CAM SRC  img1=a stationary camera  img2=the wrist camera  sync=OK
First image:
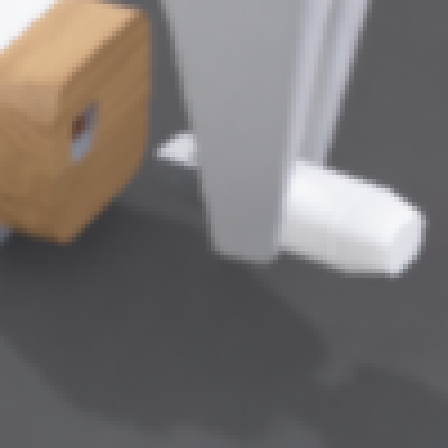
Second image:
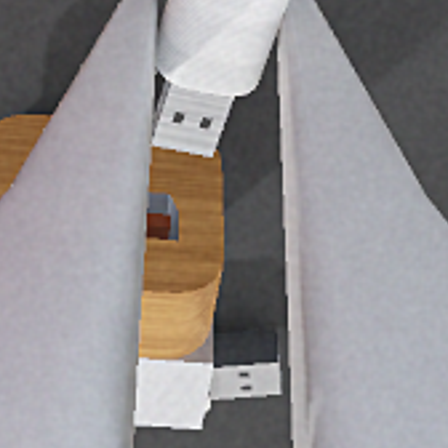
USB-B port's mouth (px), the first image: [83, 133]
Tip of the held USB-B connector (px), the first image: [167, 163]
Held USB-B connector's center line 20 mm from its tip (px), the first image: [278, 201]
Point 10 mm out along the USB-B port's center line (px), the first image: [140, 147]
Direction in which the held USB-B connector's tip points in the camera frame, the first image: [-0.82, -0.37, 0.43]
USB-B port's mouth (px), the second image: [147, 215]
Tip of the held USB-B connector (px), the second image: [182, 131]
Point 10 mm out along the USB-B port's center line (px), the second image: [155, 162]
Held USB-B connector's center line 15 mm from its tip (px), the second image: [211, 46]
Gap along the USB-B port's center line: 16.0 mm
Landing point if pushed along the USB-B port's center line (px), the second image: [168, 217]
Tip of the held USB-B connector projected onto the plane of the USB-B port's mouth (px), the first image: [75, 140]
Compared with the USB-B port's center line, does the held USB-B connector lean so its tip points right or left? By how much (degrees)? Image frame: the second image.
7° left
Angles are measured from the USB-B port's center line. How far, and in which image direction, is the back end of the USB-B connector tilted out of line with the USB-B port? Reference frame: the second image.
7° to the right
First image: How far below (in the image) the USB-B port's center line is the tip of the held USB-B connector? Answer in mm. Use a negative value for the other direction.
1.3
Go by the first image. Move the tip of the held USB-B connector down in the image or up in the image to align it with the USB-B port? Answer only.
Up
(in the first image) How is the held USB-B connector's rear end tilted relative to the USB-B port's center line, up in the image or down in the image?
Down
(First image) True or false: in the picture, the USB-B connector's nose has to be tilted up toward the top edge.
False
